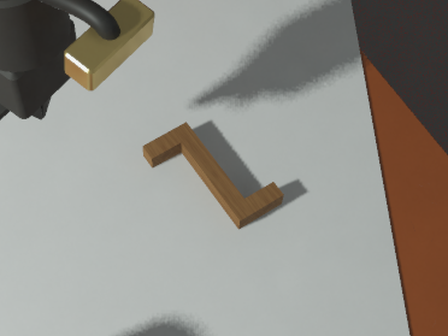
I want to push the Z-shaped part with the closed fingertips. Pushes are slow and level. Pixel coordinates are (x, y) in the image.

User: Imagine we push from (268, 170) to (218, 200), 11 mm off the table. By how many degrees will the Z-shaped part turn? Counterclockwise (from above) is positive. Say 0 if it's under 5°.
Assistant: -20
